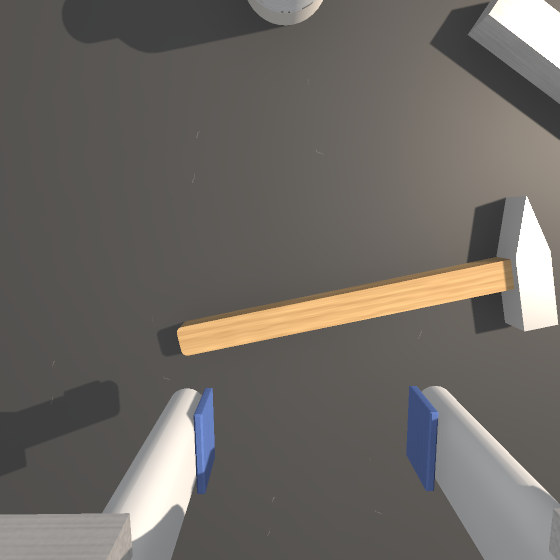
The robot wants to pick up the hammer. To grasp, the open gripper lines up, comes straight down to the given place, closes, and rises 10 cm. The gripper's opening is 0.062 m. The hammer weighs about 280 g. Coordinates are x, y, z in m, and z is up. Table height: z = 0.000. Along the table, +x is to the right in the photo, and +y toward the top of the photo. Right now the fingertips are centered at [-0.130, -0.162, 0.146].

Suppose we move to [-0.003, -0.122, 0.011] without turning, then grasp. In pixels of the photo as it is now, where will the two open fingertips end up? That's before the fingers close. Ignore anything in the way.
[442, 257] and [538, 257]

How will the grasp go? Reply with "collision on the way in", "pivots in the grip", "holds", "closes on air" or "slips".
collision on the way in

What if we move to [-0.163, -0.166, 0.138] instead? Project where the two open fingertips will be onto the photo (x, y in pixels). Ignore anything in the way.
[122, 421] and [303, 419]

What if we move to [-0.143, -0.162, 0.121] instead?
[190, 390] and [352, 388]

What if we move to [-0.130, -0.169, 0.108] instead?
[229, 391] and [376, 390]
